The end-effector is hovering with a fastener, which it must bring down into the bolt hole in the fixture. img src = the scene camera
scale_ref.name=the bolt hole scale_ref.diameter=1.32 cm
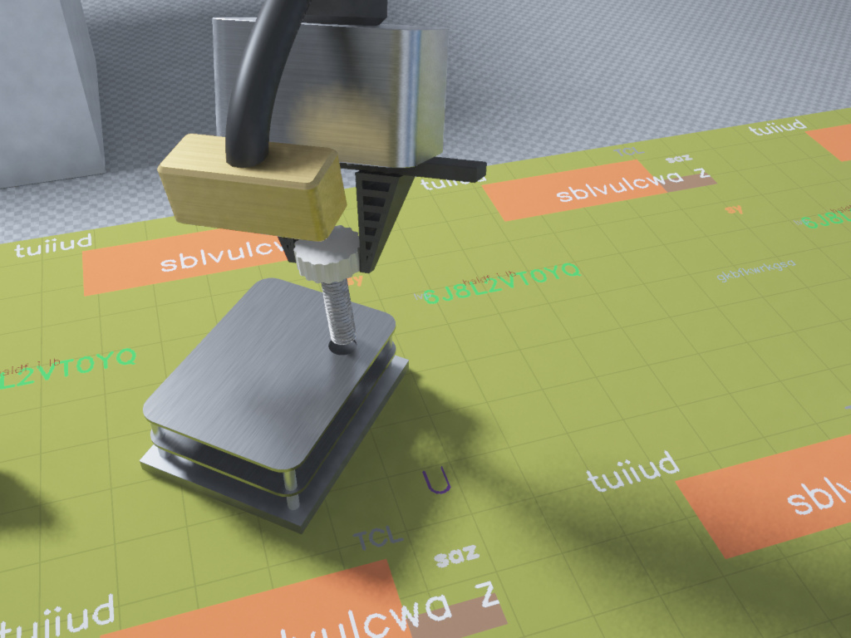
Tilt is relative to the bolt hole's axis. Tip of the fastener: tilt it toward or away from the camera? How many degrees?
Away, 2°
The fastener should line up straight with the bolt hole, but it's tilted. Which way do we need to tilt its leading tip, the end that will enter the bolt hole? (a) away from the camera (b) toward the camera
a
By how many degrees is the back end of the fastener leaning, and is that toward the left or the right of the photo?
5°, toward the left.
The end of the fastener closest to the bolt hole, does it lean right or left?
It leans right.
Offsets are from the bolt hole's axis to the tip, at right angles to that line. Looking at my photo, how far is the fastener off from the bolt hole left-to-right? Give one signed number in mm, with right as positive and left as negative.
+0.8 mm
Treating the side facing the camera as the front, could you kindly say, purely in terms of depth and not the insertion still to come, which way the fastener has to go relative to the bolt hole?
Toward the front
